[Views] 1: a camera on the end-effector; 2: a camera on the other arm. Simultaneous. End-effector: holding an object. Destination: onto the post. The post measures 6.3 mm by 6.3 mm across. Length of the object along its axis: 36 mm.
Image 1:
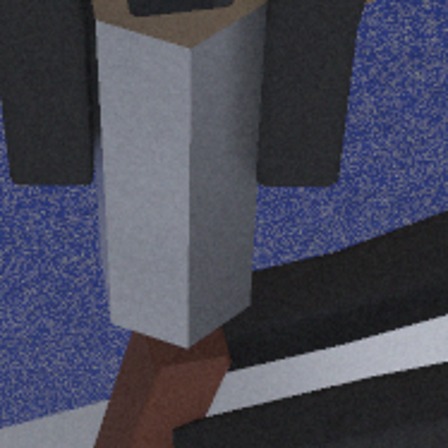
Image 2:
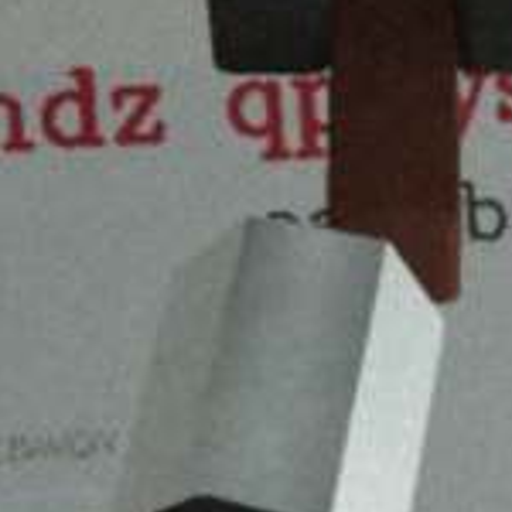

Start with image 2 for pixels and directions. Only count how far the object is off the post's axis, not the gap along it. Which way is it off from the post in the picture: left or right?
Left
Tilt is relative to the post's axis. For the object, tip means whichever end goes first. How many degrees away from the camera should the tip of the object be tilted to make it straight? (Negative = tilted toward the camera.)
7°
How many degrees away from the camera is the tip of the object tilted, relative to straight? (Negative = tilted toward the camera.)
-7°
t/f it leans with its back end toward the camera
false
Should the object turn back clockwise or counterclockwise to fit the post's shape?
counterclockwise
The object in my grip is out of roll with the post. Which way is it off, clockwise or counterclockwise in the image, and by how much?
Clockwise, by 6°.
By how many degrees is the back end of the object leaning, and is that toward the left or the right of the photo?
9°, toward the left.
